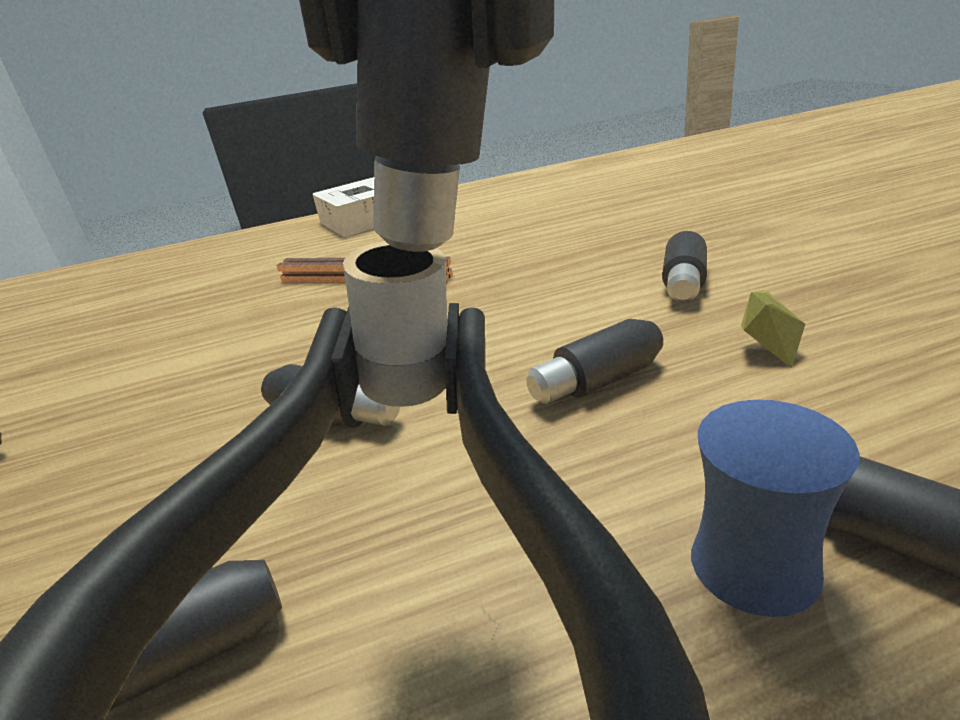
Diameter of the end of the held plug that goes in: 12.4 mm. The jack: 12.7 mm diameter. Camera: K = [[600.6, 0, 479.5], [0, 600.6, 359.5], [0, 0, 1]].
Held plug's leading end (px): [412, 241]
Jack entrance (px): [394, 260]
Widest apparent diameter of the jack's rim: 78 px
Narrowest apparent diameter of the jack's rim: 33 px
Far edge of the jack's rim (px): [394, 244]
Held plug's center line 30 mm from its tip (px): [426, 23]
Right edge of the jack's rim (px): [433, 258]
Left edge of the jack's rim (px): [355, 262]
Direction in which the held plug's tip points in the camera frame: [-0.12, 0.85, 0.51]
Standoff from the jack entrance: 4.0 mm
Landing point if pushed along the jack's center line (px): [414, 264]
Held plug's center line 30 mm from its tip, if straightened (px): [398, 22]
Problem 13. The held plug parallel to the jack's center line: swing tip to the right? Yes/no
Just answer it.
Yes
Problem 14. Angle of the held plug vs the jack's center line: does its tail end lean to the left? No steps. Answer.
No
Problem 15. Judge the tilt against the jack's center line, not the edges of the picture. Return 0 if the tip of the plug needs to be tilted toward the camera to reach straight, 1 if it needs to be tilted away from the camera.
1
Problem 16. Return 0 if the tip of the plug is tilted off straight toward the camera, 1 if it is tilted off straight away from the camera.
0
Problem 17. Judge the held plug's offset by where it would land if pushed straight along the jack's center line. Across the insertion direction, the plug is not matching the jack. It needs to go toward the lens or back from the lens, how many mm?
Back from the lens, 1.9 mm.
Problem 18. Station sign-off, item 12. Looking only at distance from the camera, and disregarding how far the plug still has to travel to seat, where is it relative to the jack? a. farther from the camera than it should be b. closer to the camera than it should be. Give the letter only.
b
